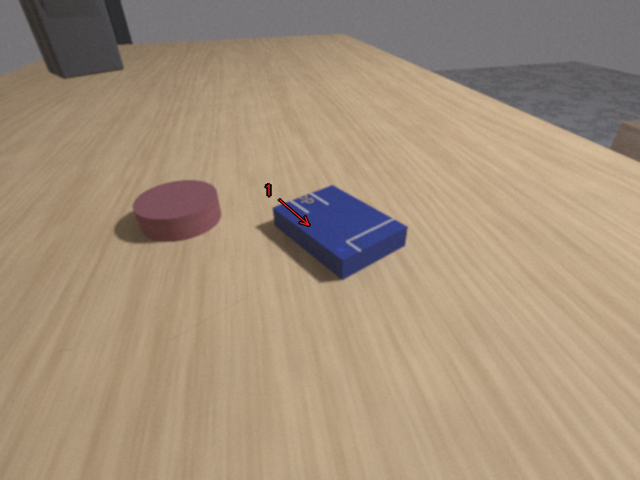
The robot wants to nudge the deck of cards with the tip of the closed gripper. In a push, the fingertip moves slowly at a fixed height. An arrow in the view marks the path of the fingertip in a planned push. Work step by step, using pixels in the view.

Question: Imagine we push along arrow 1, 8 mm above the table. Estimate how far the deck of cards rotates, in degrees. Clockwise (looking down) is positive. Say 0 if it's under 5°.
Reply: Center of mass: [336, 226]
Path: [279, 199] to [308, 224]
Looking along the push, its line passes 16 mm right of the center of mass.
Pushing on the right turns it counterclockwise.
Answer: -15
